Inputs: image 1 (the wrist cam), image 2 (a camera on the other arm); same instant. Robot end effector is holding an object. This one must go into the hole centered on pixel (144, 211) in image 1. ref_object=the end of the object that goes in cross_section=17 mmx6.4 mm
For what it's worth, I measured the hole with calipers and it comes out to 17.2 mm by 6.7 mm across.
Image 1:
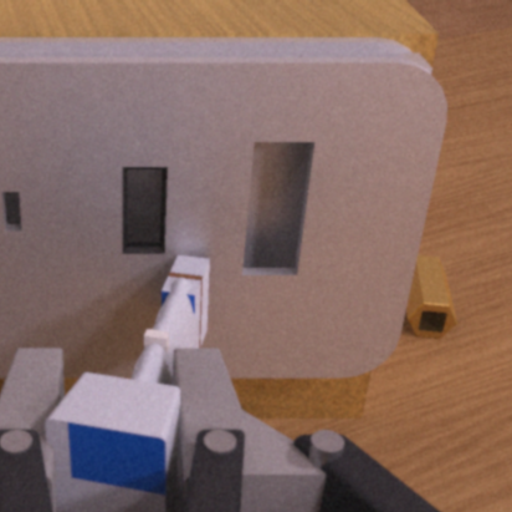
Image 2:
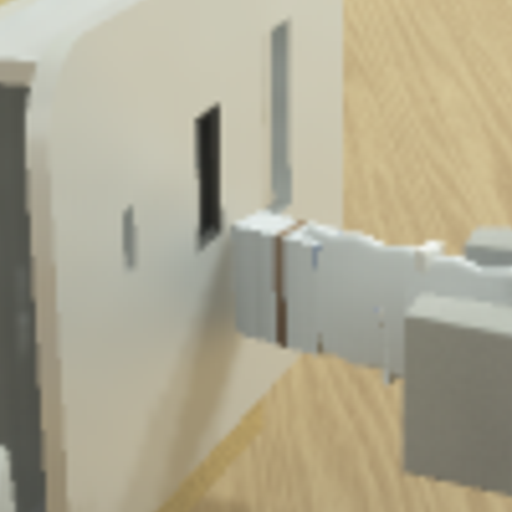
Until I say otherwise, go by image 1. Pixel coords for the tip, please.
[193, 291]
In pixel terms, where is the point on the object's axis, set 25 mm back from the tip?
[165, 361]
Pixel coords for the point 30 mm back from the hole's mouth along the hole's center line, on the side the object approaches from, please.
[148, 296]
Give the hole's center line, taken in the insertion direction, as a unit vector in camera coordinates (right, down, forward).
[0.00, -0.55, 0.83]
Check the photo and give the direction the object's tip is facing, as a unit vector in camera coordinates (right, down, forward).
[0.28, -0.52, 0.81]
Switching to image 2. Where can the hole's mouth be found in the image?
[208, 177]
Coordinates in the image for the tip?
[246, 272]
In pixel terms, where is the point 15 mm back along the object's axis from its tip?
[330, 293]
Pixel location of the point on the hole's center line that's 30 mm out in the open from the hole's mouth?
[416, 202]
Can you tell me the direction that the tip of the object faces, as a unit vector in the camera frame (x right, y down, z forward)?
[-0.82, -0.22, 0.52]
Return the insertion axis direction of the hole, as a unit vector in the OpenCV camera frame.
[-0.95, -0.13, 0.29]
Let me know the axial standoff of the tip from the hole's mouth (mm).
1.2 mm
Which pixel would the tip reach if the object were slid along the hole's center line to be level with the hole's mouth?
[239, 271]
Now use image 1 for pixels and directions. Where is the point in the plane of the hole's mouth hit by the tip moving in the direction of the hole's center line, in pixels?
[193, 288]
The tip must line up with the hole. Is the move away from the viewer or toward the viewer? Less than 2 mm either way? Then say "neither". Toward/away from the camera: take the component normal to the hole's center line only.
Toward
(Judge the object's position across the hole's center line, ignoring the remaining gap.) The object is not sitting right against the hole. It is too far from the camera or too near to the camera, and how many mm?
Too far from the camera, by 18.8 mm.
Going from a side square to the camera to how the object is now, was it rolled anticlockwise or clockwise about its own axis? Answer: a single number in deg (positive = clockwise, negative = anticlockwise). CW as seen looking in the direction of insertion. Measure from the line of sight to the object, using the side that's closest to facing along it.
-17
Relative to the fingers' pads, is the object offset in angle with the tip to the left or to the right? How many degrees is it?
Right, 16 degrees
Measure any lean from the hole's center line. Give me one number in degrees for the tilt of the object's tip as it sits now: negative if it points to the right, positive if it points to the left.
-16°
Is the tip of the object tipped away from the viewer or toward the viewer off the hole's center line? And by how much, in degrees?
Away, 3 degrees
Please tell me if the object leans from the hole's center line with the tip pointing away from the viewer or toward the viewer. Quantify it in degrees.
Away, 3 degrees
